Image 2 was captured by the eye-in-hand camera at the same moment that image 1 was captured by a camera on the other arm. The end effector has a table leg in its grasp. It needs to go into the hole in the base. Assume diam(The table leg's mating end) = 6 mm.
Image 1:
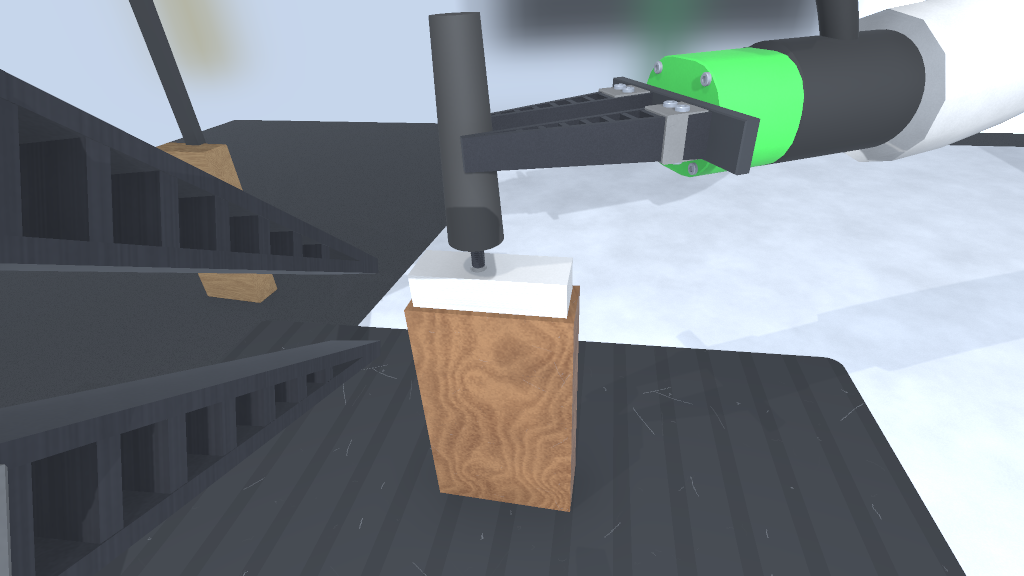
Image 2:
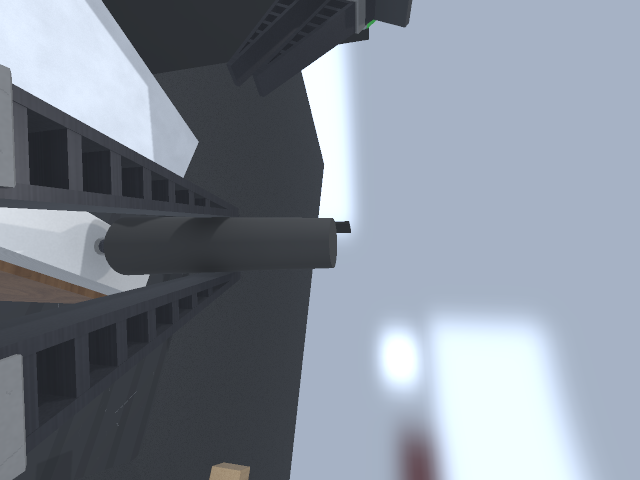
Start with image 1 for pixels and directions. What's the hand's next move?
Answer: It's lined up and straight, so guide it straight in.
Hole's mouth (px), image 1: [478, 268]
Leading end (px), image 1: [478, 265]
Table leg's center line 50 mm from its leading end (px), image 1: [467, 152]
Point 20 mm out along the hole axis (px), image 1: [474, 226]
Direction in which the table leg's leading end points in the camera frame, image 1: [0.05, 0.85, 0.53]
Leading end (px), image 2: [104, 246]
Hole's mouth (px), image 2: [102, 246]
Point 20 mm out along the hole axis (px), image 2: [142, 245]
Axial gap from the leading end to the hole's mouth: 1 mm
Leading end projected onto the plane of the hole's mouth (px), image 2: [102, 246]
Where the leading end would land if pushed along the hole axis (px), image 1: [478, 268]
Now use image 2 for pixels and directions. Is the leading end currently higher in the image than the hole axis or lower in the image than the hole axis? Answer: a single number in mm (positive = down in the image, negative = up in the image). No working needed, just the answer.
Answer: 0
